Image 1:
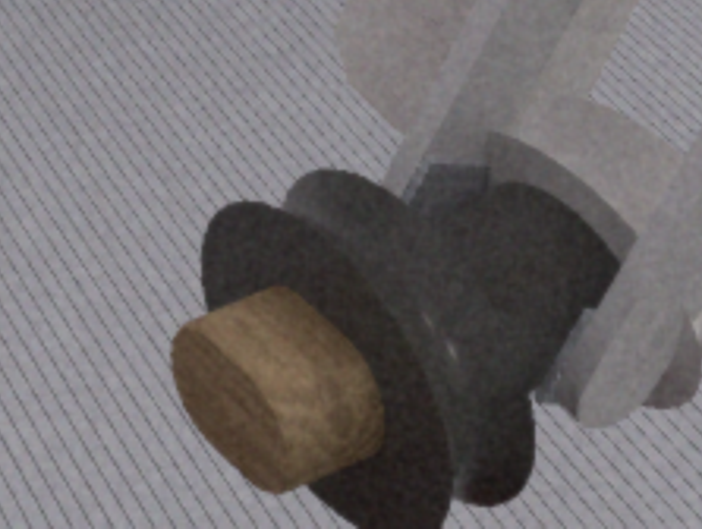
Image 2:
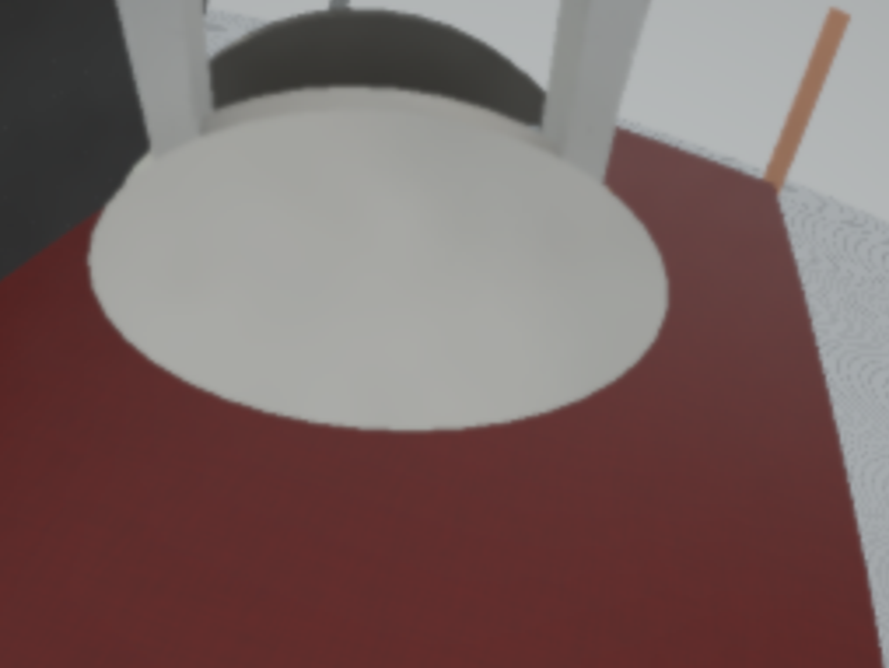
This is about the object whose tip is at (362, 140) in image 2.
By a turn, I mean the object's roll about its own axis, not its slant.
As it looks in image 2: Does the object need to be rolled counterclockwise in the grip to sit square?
Yes
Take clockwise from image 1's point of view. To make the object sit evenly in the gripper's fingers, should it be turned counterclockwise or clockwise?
Clockwise
